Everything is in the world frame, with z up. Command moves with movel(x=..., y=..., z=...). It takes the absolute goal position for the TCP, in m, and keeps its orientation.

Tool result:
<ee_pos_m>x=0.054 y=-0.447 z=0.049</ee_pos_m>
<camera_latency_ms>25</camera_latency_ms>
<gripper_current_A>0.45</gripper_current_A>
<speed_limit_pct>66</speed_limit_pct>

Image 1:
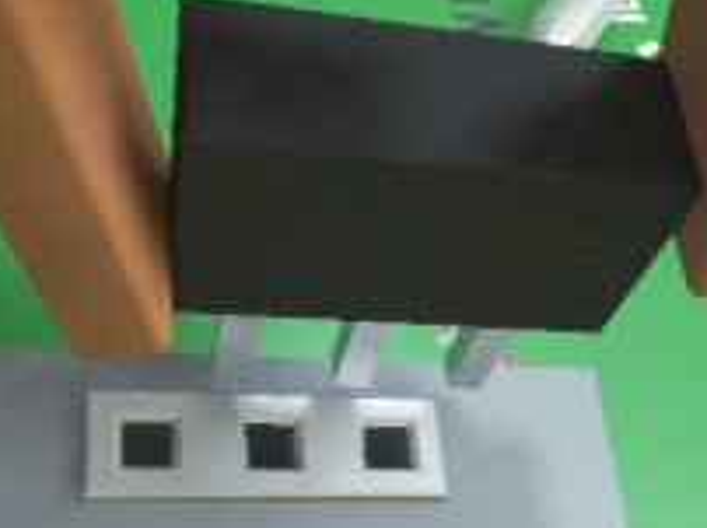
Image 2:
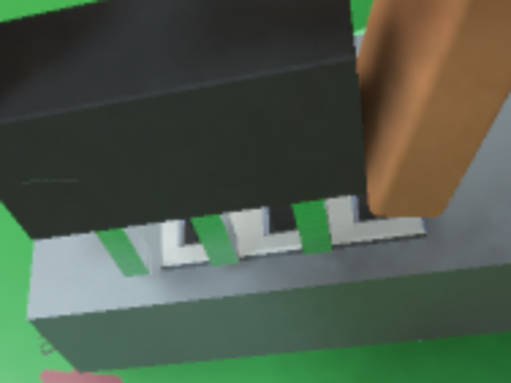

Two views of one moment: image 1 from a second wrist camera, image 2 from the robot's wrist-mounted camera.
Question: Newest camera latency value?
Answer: 25 ms
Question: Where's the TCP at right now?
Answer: x=0.054 y=-0.447 z=0.049
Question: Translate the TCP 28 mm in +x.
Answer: movel(x=0.082, y=-0.447, z=0.049)
